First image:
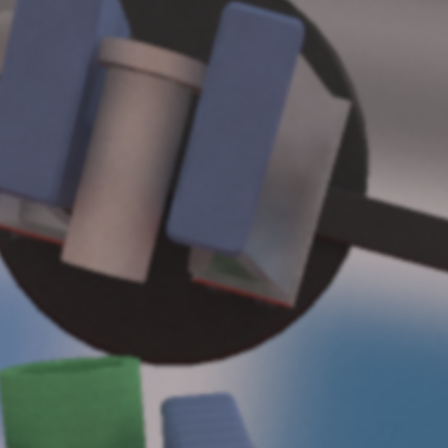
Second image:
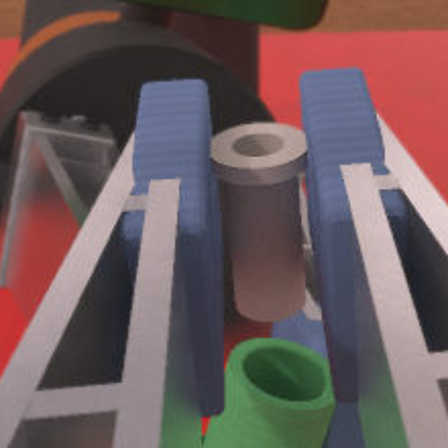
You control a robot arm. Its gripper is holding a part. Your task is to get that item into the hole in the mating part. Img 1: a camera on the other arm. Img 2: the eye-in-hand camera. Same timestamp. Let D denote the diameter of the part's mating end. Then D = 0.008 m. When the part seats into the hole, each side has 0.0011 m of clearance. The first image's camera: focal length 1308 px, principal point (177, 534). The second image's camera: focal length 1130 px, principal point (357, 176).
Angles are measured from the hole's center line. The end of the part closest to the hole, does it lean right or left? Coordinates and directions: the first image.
It leans left.

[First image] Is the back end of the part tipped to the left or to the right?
right

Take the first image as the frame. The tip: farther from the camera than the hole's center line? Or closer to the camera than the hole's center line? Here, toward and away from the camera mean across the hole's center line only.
closer

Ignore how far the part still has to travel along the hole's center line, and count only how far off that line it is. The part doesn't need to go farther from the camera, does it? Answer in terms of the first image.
Yes, it does.

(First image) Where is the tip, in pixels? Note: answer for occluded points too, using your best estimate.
(102, 270)

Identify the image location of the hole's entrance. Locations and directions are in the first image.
(68, 366)

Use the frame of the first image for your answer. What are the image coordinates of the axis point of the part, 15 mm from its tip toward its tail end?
(143, 108)

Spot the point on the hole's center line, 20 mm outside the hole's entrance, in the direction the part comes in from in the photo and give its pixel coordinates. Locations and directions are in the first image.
(48, 150)

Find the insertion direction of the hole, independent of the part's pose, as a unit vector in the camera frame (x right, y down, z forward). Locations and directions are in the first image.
[0.07, 0.97, 0.25]

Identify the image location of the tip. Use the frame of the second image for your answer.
(271, 301)

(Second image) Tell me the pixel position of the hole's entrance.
(285, 372)

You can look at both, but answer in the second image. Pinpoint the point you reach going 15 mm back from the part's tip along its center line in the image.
(261, 185)

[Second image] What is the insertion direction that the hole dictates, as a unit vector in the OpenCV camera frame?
[-0.29, 0.87, 0.39]

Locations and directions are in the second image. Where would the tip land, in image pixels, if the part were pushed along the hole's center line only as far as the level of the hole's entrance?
(251, 364)

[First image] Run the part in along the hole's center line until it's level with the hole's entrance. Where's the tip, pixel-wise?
(110, 363)

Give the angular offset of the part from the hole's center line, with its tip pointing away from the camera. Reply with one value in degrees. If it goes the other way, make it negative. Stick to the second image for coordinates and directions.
6

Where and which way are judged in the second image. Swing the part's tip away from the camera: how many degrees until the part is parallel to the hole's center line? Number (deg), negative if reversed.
-6

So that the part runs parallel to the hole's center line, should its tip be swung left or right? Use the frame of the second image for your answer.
left

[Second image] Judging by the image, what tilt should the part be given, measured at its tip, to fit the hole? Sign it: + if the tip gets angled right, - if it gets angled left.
-18°
